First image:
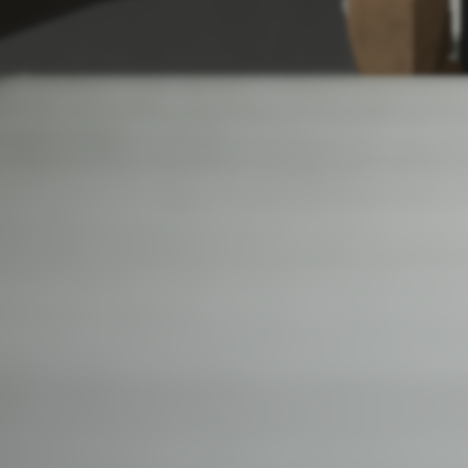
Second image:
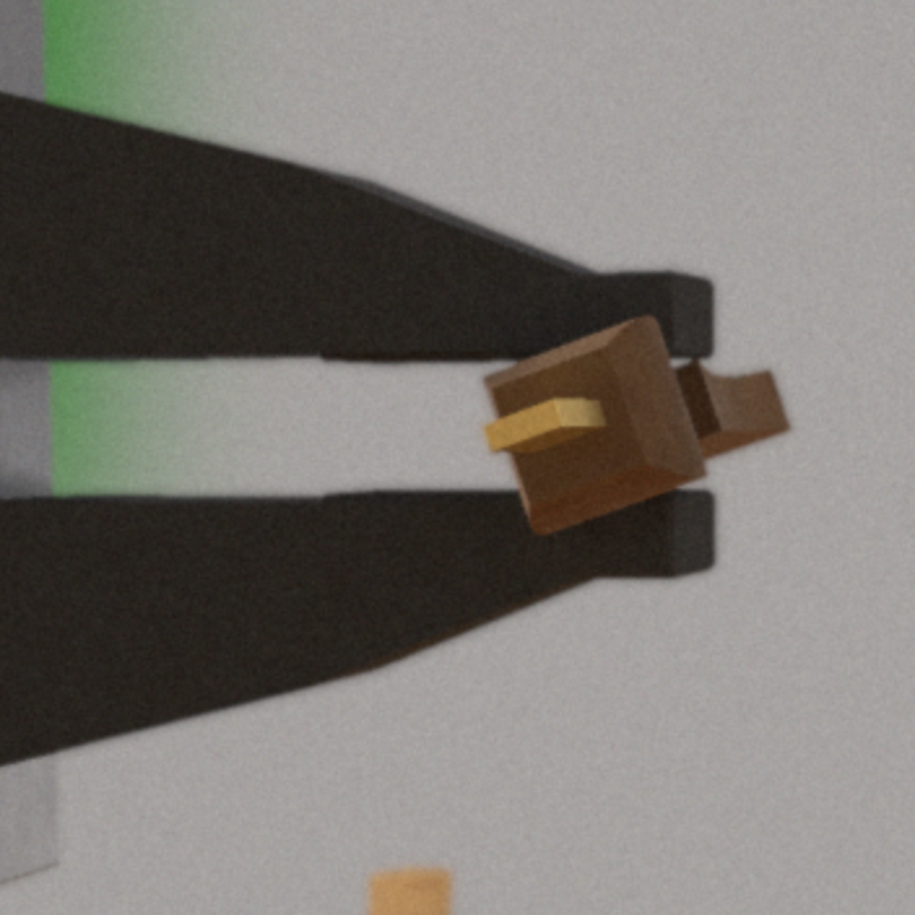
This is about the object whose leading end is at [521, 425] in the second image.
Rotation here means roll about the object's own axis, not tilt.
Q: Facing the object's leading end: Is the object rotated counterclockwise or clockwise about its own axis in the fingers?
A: counterclockwise

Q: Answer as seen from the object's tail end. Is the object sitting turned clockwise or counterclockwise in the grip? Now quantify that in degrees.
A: clockwise, 19 deg

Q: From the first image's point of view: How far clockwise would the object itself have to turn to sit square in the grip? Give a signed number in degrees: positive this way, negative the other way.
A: -19
